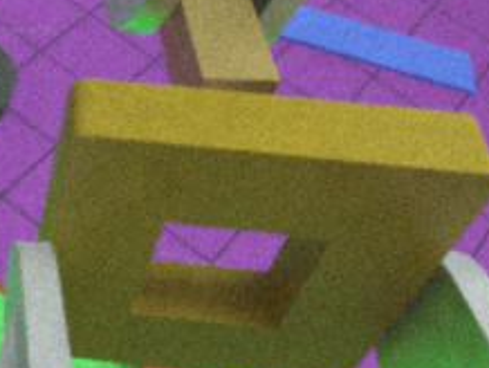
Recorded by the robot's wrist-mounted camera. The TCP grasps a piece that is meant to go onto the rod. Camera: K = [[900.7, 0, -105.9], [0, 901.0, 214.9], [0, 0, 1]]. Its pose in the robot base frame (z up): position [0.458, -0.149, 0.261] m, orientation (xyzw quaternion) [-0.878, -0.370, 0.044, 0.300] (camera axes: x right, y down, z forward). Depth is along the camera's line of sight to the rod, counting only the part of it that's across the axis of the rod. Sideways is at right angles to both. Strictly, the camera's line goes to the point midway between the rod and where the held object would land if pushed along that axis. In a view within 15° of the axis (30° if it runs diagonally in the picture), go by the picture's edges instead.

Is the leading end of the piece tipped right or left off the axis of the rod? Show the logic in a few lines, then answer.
Leading end at [216, 220]
10 mm back along its center line: [226, 299]
If it were straight, that would be at [237, 300]
The difference has a component of 10.2 px left
At about 10.86 px/mm, that's 10.2 / 10.86 = 0.9 mm
Its rear end leans asin(0.9 / 10) = 5° that way, so its leading end points right
Final answer: right

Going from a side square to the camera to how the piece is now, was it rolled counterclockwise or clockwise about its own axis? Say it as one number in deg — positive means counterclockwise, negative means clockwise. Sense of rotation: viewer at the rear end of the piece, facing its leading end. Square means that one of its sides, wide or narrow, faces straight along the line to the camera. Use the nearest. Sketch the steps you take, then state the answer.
Across its leading end, its midline runs from [44, 202] to [394, 239]
Square to the camera, that would run from [46, 239] to [410, 199]
So it's rolled about 20° clockwise
Final answer: -20

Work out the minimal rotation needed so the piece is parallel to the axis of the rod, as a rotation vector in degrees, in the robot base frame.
[-1, 0, 6]

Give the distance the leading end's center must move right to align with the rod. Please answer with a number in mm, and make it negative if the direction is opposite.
4.3

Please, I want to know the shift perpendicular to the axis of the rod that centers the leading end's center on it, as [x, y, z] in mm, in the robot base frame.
[-1.5, -0.3, 9.5]

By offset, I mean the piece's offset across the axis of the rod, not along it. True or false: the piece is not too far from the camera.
False

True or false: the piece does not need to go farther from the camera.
True

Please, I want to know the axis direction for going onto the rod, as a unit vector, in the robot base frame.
[-0.66, 0.75, -0.08]

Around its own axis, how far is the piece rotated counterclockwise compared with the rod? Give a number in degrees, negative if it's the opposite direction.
0

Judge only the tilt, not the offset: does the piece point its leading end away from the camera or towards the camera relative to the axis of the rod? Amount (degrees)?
away, 3 degrees

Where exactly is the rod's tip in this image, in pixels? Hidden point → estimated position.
[230, 107]

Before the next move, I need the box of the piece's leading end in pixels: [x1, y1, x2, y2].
[23, 74, 484, 332]

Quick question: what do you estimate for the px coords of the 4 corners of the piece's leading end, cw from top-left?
[71, 74], [484, 112], [328, 332], [23, 298]

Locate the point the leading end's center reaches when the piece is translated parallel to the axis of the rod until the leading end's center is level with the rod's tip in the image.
[203, 171]

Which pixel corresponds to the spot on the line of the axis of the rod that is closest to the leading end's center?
[245, 157]
